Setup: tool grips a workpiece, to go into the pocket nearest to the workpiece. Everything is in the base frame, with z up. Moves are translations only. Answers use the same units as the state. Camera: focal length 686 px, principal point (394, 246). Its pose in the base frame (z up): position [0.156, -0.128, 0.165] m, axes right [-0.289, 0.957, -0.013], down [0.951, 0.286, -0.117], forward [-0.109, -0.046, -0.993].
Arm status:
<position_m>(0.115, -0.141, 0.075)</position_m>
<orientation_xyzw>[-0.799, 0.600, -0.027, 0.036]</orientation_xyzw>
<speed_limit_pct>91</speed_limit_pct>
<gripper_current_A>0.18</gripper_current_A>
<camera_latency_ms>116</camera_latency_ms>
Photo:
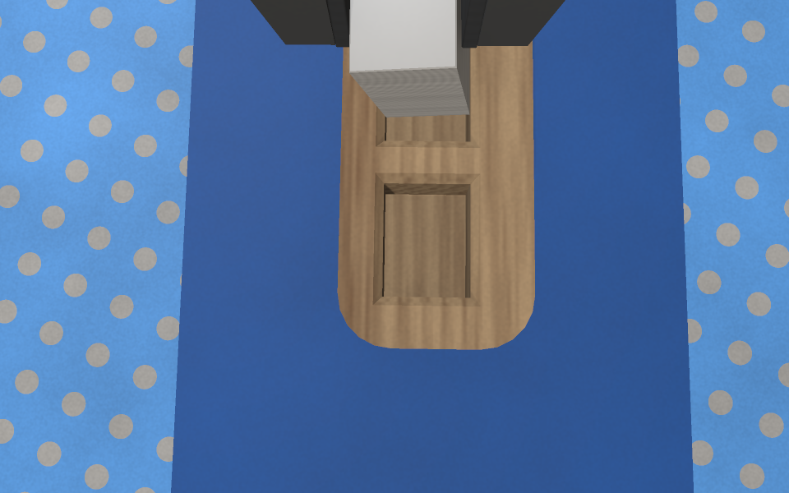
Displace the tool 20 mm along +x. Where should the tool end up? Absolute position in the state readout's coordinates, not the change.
(0.135, -0.141, 0.075)
